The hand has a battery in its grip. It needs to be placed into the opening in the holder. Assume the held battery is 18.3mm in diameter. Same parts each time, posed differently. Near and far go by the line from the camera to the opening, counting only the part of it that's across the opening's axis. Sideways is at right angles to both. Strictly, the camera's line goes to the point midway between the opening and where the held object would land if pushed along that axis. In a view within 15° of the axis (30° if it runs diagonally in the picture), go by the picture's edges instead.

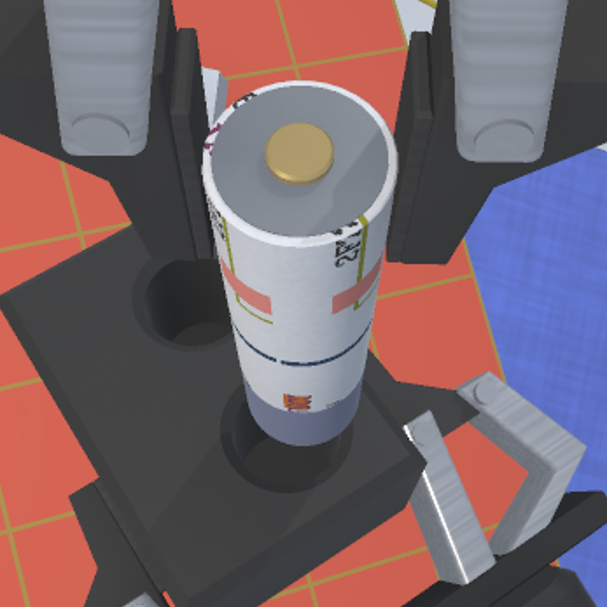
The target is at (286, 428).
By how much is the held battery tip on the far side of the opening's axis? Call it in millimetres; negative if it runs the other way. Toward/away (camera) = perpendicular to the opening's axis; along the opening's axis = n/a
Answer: 3
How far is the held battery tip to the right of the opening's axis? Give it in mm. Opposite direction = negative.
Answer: 3
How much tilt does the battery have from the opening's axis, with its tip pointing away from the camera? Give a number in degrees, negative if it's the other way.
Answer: 2
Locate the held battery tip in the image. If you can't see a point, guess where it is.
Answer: (303, 392)
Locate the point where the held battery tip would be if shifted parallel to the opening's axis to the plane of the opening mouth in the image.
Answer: (302, 412)

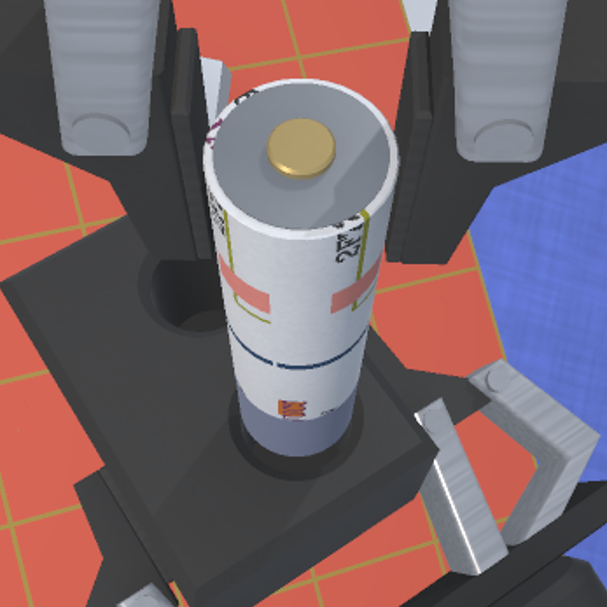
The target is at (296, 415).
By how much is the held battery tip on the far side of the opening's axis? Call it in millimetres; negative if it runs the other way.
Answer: 0
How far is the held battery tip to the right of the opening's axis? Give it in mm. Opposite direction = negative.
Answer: 0
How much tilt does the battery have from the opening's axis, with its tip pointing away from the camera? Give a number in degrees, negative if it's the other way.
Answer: 0
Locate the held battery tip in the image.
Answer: (296, 403)
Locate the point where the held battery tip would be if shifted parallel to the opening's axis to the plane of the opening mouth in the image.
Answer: (296, 415)

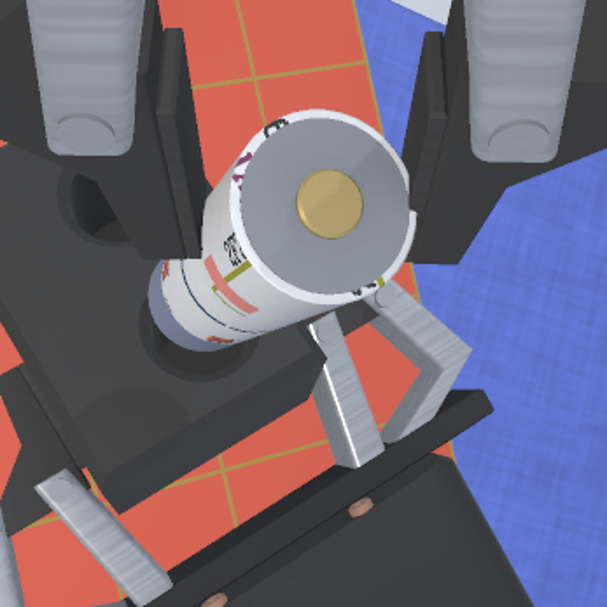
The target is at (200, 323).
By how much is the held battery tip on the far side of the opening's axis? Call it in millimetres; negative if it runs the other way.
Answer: -2
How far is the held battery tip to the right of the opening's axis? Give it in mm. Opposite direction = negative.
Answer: 1
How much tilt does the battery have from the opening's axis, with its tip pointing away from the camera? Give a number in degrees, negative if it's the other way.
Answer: 13
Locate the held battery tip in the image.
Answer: (203, 296)
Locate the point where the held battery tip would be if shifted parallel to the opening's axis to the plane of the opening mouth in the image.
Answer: (203, 332)

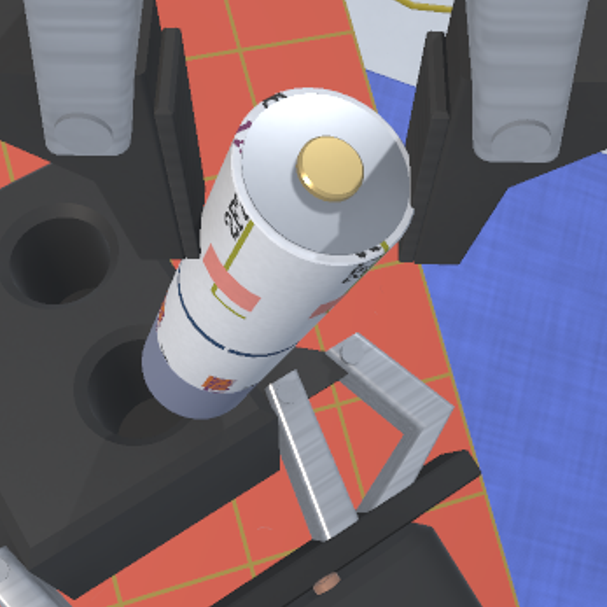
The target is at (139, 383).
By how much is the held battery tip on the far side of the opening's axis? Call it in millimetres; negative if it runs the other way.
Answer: -5
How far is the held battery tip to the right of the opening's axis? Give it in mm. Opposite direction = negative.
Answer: 10
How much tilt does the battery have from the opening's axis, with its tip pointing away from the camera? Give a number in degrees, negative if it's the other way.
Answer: 12
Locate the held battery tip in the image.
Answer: (198, 364)
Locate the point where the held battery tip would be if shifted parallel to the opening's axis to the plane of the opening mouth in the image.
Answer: (203, 388)
